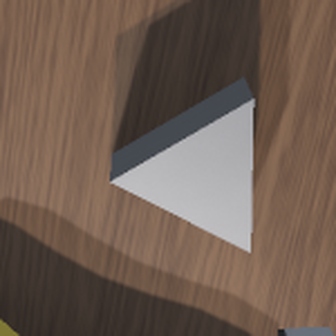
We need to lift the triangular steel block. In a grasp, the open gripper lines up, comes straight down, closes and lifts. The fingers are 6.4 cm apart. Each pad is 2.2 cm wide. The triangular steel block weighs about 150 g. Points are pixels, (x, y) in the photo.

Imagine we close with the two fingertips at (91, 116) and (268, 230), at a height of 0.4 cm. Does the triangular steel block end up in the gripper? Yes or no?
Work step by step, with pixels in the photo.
Way in: clear.
The fingers overlap it by 1.8 cm from their tips.
Width at the pads: 4.4 cm
Once gripped, the pads press on it head-on.
Weight: about 150 g
Center of mass: (201, 165), 0.8 cm horizontally from the middle of where it's gripped
The pads can hold that.
Answer: Yes
